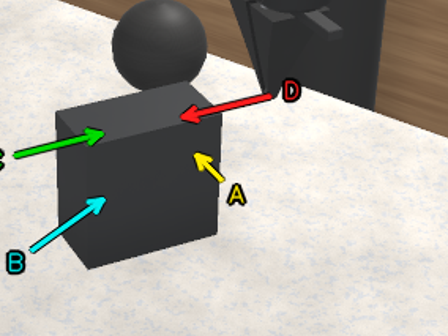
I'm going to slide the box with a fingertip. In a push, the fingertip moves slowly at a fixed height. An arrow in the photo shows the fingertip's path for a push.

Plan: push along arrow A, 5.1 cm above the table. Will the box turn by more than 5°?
Yes
